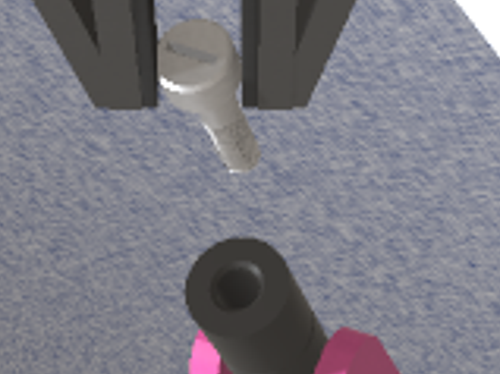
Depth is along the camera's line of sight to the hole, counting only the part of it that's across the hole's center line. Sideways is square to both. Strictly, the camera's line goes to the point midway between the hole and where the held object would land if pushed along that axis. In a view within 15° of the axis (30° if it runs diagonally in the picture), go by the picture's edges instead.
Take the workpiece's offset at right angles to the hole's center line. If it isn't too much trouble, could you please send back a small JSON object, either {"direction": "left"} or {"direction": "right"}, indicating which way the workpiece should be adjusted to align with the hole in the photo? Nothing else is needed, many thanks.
{"direction": "left"}
